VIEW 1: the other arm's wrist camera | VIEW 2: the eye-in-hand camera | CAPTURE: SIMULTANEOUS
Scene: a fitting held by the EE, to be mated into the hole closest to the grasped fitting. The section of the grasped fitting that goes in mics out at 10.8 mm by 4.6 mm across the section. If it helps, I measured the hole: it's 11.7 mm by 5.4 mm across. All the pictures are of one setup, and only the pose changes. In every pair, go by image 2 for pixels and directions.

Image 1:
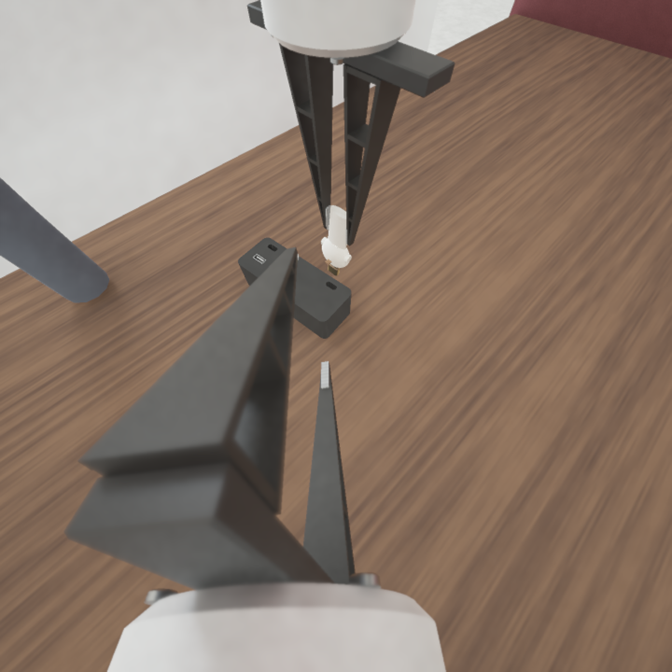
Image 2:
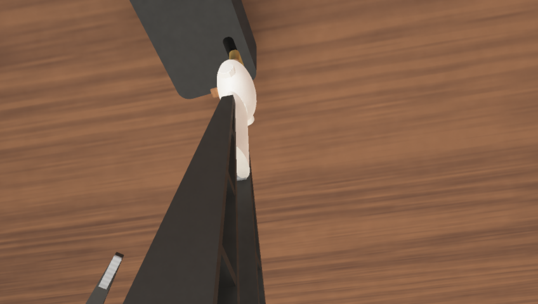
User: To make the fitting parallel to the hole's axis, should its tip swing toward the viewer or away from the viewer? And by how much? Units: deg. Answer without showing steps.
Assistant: away, 5 degrees
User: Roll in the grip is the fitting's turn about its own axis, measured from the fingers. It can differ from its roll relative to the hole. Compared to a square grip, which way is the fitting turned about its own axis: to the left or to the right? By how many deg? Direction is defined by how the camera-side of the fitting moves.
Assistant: left, 4 degrees
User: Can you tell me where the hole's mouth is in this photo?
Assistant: (230,48)
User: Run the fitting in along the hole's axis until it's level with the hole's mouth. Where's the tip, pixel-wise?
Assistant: (238,45)
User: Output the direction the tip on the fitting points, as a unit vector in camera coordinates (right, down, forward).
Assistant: [-0.07, -0.70, 0.71]
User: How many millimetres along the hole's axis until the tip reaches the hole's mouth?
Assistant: 16 mm

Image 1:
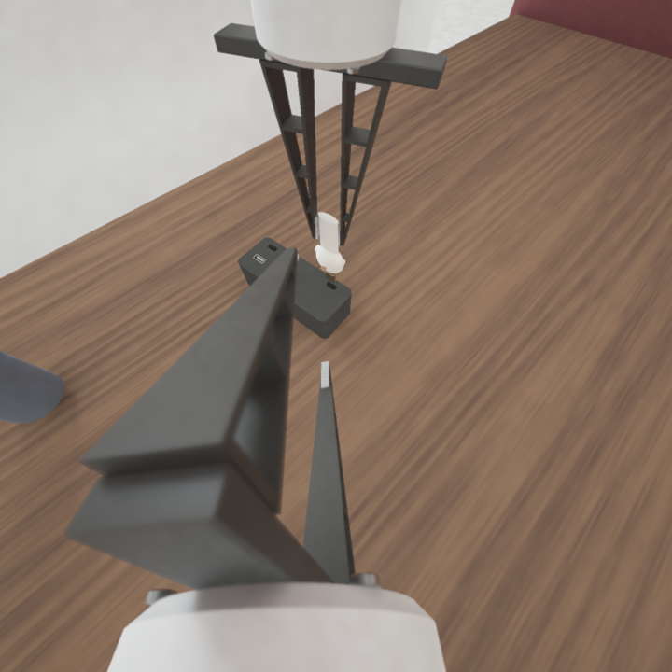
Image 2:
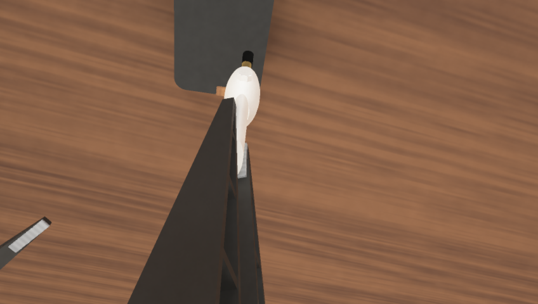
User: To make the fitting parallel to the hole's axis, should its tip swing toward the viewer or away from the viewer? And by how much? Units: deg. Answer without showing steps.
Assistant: 0 degrees
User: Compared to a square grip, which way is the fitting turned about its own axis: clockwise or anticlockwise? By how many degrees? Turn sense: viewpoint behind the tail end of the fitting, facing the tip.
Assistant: clockwise, 20 degrees
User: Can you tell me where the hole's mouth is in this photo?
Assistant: (247,61)
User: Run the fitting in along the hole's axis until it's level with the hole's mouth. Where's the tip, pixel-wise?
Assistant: (247,61)
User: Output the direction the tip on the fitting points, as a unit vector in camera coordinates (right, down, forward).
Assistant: [0.01, -0.62, 0.79]
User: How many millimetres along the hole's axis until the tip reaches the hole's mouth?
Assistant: 11 mm

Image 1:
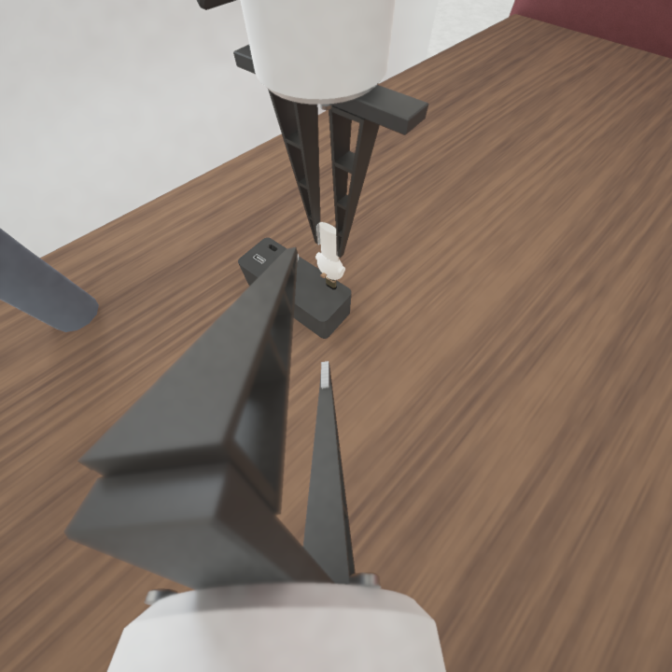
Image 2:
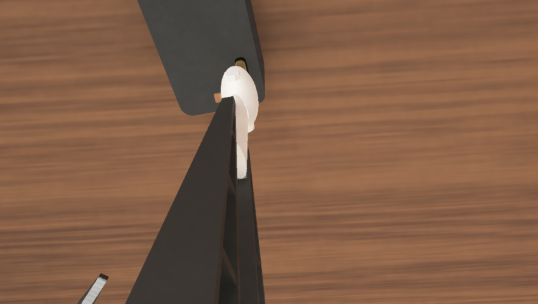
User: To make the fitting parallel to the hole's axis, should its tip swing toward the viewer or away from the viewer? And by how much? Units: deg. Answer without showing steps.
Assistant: 0 degrees
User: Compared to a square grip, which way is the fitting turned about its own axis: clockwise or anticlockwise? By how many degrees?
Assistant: 0 degrees
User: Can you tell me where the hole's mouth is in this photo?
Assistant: (242,68)
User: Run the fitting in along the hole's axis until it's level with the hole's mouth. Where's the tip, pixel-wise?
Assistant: (242,68)
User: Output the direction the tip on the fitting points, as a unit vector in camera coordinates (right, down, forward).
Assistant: [-0.02, -0.62, 0.78]
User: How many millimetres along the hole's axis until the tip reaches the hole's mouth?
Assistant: 2 mm

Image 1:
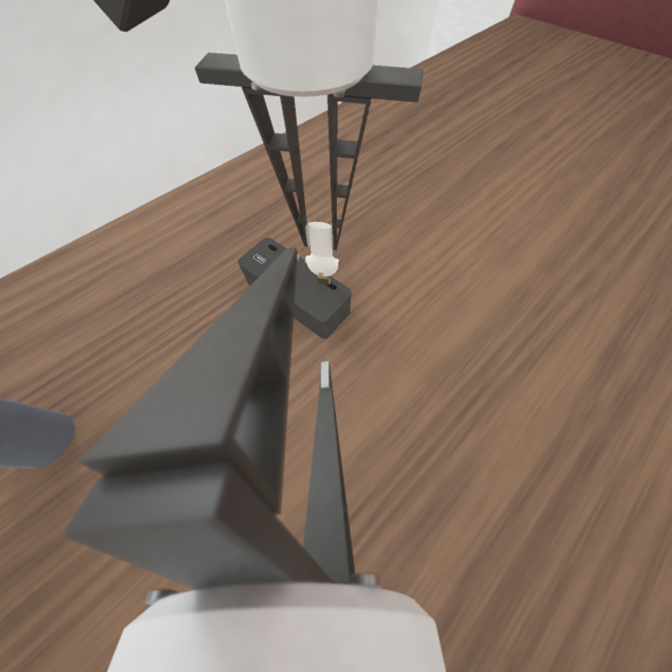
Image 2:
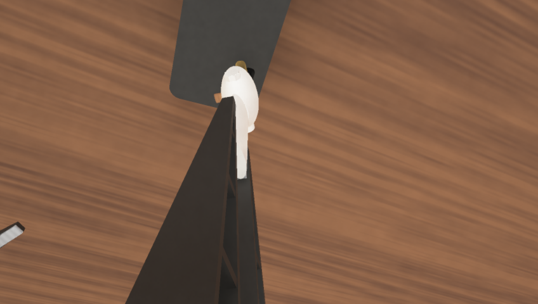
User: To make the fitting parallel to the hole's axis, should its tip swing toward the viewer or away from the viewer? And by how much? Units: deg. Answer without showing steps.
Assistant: 0 degrees
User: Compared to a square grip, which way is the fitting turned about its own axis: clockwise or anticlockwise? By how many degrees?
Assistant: 0 degrees
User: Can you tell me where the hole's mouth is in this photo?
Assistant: (247,78)
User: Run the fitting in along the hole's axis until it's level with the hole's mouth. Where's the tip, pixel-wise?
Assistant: (242,66)
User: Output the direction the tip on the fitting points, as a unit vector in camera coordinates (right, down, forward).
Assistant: [-0.02, -0.62, 0.78]
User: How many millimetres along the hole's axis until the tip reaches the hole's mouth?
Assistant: 4 mm
